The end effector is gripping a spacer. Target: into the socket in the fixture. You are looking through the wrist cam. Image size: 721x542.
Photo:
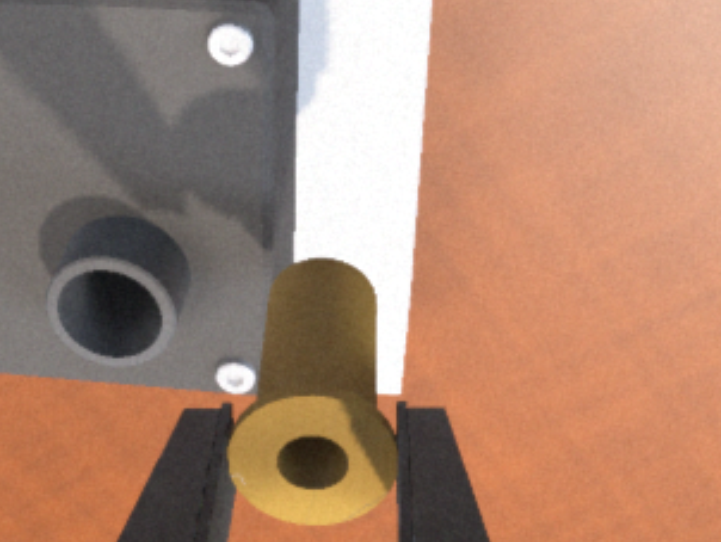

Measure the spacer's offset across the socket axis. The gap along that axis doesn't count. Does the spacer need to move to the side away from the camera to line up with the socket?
Yes
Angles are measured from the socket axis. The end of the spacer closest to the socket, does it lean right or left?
It leans left.
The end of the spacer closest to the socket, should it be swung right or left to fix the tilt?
It should be swung right.
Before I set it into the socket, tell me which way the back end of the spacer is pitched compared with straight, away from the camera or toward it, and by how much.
Toward the camera by 2.4°
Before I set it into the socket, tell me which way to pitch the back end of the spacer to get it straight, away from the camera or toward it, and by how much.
Away from the camera by 2.4°
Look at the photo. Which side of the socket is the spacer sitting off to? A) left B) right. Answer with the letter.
B
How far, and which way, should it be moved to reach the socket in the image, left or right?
28.2 mm left
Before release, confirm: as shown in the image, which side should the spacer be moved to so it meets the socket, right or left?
Left
